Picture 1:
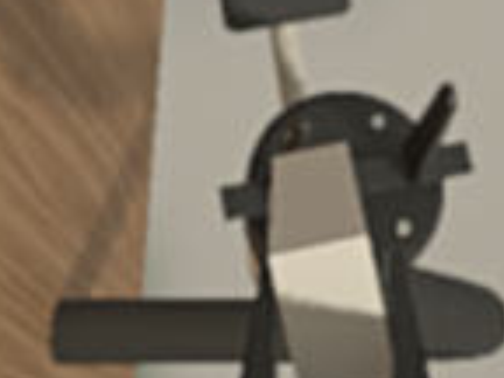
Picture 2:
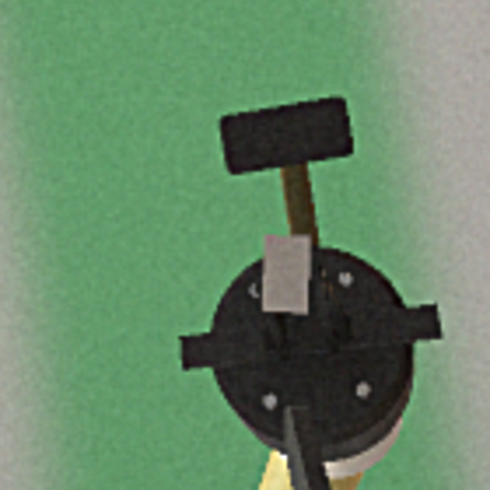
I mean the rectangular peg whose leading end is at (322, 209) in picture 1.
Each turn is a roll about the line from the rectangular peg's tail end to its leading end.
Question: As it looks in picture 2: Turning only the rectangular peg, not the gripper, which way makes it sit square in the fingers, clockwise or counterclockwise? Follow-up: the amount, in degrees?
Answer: 11.0° counterclockwise
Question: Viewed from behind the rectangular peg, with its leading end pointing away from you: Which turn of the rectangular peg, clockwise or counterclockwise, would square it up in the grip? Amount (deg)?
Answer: 11.0° clockwise
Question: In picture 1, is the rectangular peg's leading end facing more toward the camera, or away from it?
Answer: away
